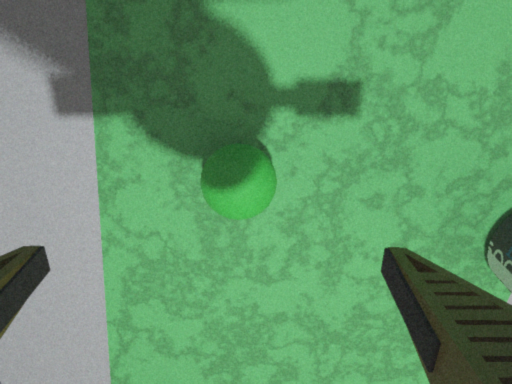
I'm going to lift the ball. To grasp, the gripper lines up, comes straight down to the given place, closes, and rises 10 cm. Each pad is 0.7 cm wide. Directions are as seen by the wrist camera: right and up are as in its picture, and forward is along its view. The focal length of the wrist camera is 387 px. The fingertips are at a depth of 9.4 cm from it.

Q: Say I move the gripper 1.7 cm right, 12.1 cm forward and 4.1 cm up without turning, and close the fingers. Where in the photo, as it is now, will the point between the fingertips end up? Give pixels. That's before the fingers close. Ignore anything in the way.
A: [267, 147]

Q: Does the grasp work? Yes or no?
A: No
